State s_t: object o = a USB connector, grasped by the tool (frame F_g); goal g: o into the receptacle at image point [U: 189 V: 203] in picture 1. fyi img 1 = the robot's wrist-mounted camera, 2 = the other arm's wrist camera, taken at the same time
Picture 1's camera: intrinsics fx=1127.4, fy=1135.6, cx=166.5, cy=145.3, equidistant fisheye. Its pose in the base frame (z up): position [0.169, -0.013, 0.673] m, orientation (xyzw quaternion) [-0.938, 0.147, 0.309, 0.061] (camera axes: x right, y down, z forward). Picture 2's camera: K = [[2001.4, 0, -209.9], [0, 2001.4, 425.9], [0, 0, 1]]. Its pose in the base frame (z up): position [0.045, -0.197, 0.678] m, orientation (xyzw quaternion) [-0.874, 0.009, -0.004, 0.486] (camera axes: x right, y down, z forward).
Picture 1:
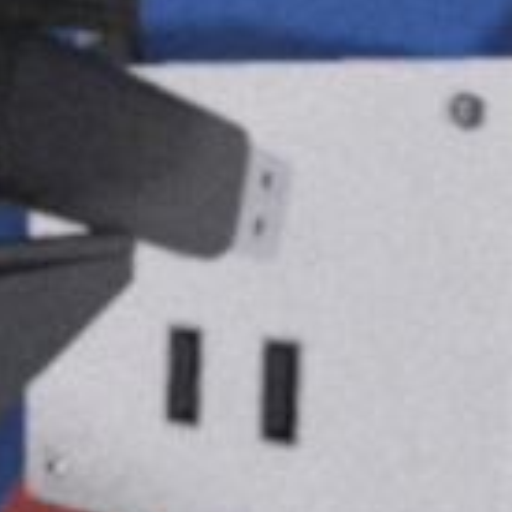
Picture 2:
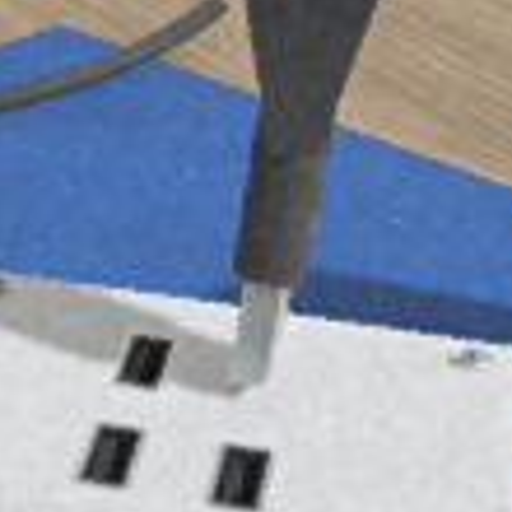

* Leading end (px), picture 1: (270,211)
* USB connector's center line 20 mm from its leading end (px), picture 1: (174,175)
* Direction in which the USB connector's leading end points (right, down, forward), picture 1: [0.57, 0.23, 0.79]
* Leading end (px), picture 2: (253,369)
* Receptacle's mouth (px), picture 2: (145,361)
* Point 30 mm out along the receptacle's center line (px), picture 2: (170,126)
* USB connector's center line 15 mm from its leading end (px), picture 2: (274,245)
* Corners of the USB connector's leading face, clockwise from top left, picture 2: (241,352), (279,358), (266,388), (227,381)
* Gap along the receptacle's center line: 1 mm
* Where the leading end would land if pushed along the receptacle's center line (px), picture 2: (252,379)
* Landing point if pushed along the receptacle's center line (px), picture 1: (276,211)
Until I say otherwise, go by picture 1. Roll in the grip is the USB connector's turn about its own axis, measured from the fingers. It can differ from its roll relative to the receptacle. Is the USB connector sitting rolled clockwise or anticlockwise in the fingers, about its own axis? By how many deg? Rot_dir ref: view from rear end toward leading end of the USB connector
Clockwise, 2°
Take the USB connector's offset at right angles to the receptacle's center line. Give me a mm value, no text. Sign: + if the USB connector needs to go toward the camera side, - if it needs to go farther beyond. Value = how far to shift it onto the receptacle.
-13
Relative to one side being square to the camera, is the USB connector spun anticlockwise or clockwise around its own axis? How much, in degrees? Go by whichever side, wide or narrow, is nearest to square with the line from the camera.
Anticlockwise, 13°
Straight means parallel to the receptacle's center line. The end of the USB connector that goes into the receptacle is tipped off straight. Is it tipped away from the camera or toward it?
away
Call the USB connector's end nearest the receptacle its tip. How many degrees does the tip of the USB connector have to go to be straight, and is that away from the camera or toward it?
2°, toward the camera
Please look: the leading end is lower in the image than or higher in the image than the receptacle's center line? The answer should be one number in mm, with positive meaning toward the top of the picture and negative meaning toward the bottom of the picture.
-1
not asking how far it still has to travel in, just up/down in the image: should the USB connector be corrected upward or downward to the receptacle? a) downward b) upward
b
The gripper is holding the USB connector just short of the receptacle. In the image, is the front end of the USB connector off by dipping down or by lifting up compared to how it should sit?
down
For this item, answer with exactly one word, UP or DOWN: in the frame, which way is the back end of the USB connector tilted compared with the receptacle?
UP
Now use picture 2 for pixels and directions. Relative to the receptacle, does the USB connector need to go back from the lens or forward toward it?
Back from the lens, 1 mm.
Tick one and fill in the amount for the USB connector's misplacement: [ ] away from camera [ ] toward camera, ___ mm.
Toward camera, 1 mm
